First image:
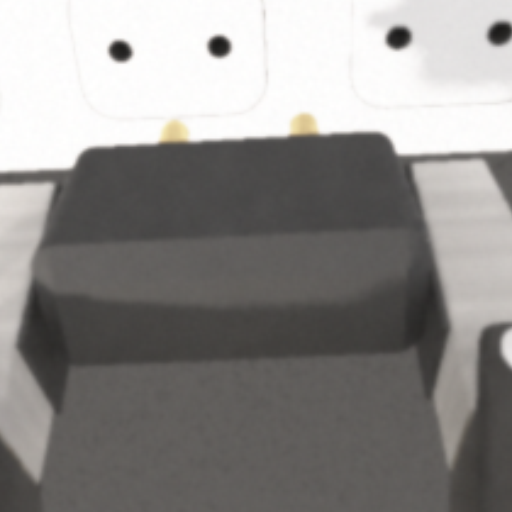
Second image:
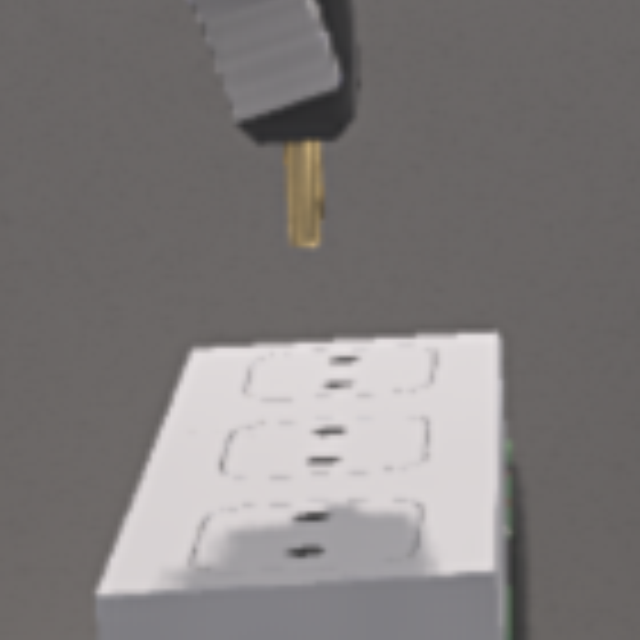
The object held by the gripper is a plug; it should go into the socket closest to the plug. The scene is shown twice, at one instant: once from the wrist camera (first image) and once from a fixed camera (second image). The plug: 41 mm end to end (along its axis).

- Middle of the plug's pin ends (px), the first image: (239, 127)
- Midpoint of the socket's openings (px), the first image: (169, 49)
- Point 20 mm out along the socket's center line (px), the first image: (157, 93)
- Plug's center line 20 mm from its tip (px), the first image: (236, 202)
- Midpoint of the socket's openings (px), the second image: (326, 445)
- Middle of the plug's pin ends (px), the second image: (308, 233)
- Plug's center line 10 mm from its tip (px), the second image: (303, 162)
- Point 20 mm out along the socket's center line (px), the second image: (317, 310)
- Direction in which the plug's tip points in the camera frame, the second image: [0.04, 0.99, 0.16]
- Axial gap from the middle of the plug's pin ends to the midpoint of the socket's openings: 34 mm
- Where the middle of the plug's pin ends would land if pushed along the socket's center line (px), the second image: (322, 467)
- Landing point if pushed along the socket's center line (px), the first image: (242, 45)
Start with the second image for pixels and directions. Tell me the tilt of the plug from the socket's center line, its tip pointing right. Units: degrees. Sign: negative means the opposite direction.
0
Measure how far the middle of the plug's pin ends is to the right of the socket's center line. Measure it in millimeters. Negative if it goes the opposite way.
-1
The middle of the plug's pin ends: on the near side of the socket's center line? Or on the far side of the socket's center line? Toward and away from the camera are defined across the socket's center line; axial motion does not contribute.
Near side
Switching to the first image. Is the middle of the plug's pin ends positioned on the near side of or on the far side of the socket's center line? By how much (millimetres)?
3 mm to the near side
